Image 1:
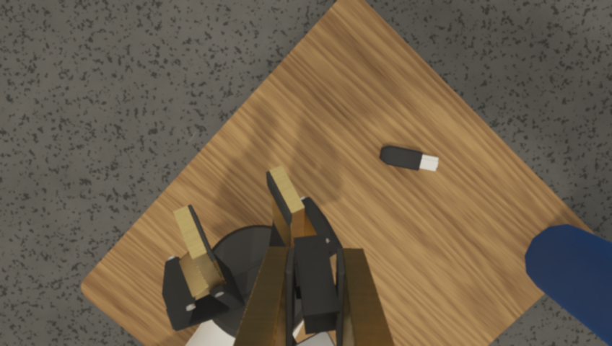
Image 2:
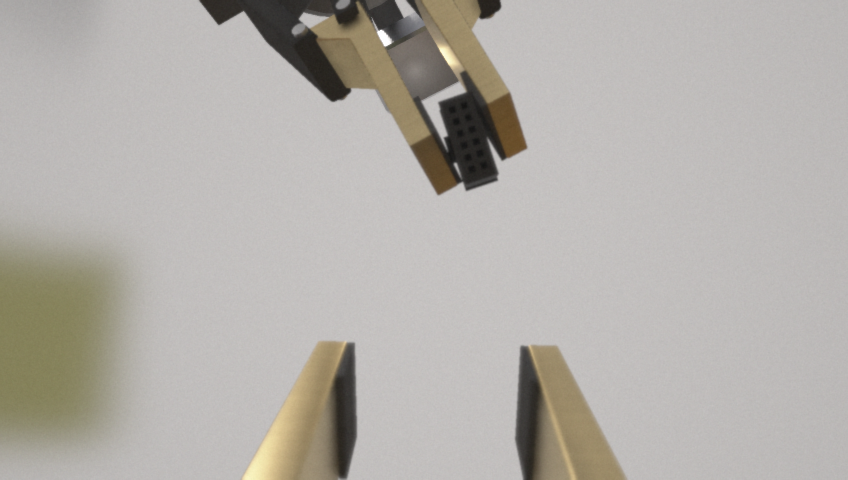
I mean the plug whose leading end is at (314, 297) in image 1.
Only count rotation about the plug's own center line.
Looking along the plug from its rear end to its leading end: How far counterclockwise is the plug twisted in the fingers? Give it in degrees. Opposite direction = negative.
+9.4
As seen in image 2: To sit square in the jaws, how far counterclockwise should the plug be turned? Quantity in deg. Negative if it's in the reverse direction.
+9.4
